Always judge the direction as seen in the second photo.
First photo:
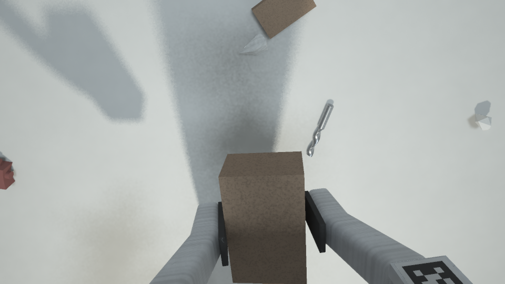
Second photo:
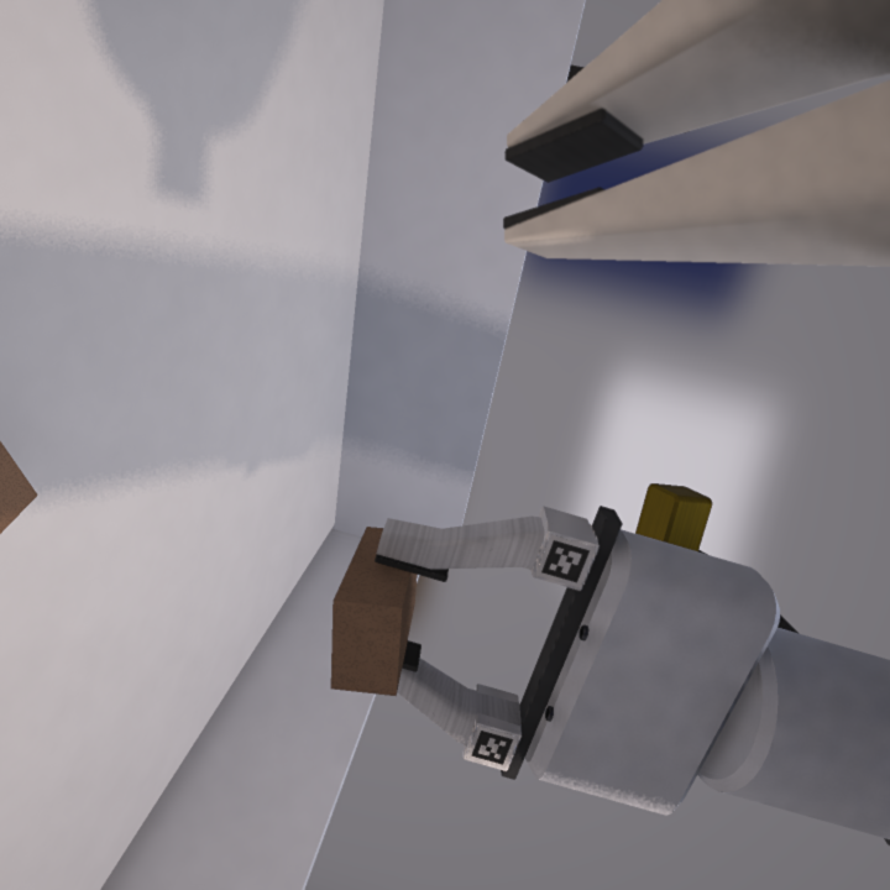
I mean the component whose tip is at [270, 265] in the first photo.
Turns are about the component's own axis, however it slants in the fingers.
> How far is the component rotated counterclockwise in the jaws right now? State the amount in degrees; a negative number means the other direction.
11

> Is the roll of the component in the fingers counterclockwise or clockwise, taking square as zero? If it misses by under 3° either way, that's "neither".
counterclockwise
